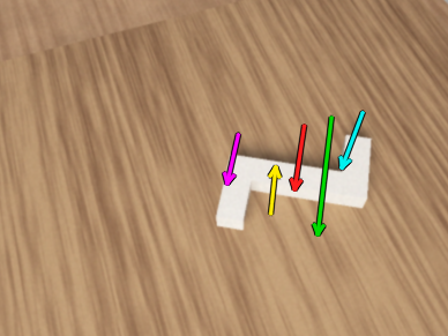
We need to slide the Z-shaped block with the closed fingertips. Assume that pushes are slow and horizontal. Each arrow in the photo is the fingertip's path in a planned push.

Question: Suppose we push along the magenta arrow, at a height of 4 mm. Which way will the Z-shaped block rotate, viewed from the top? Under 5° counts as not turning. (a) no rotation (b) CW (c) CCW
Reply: c
